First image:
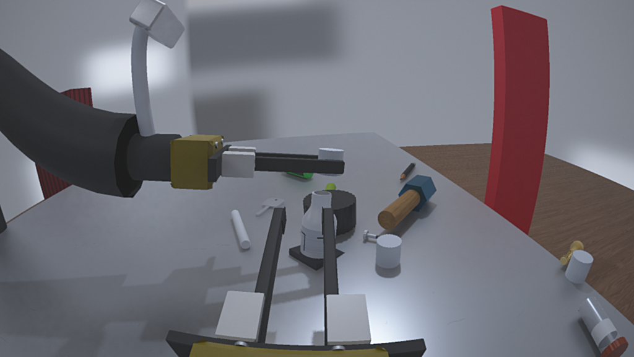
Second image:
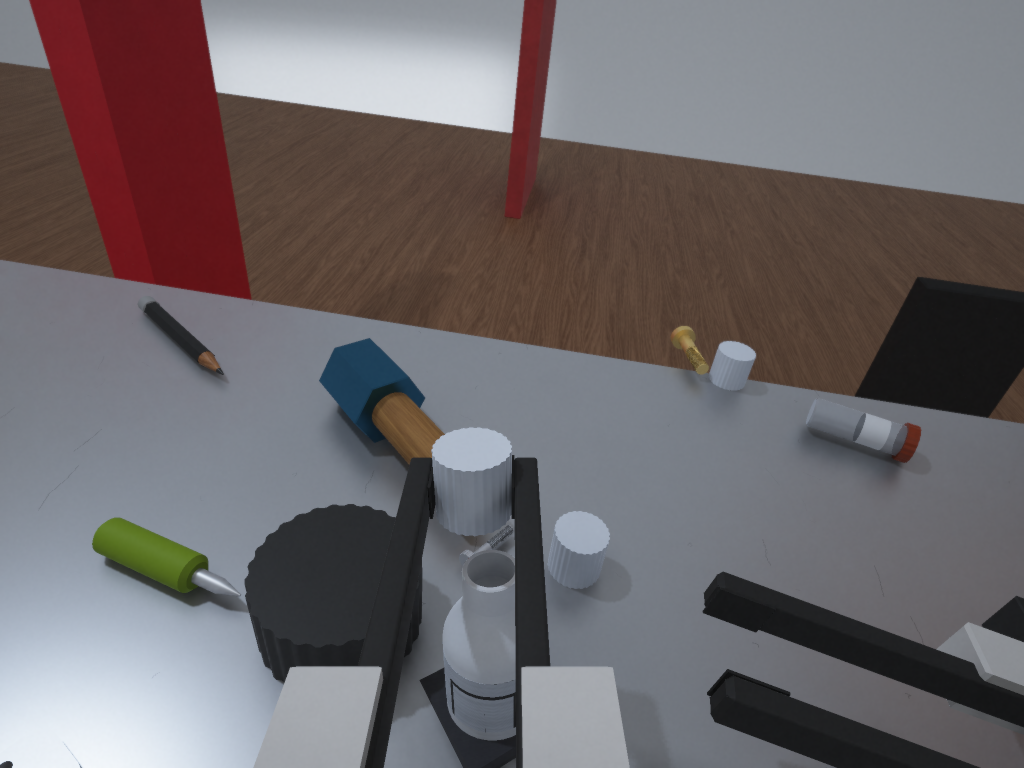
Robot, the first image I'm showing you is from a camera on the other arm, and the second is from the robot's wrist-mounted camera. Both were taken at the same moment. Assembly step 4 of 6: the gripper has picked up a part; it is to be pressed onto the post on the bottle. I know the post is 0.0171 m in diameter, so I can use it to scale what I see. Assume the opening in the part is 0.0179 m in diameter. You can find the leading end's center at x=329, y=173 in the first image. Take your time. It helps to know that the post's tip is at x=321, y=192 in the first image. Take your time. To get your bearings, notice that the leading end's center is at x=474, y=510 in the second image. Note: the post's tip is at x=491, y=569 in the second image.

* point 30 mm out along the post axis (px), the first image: x=324, y=158
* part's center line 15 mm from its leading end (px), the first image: x=330, y=156
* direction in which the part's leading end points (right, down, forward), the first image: [-0.08, 0.98, 0.18]
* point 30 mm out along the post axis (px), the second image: x=489, y=485
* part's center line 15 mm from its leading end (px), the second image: x=472, y=467
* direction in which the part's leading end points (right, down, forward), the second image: [0.00, 0.89, 0.46]
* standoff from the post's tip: 16.2 mm
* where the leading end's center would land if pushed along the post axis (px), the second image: x=475, y=553
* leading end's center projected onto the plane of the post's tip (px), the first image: x=327, y=191

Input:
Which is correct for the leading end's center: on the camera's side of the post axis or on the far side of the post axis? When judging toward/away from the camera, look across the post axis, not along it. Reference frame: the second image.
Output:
far side

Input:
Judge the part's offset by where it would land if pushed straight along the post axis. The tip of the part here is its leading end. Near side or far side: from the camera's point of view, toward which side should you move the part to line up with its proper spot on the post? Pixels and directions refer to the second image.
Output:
Near side
